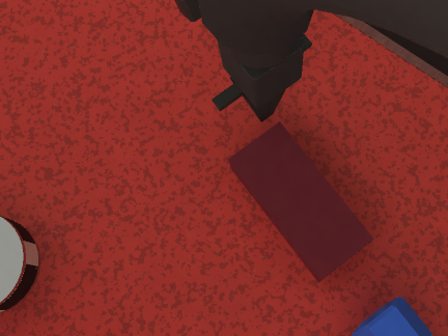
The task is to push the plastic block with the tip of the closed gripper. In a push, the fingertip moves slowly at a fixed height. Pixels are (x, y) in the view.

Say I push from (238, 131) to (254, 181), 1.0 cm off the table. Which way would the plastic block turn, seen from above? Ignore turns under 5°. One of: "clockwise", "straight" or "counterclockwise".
counterclockwise
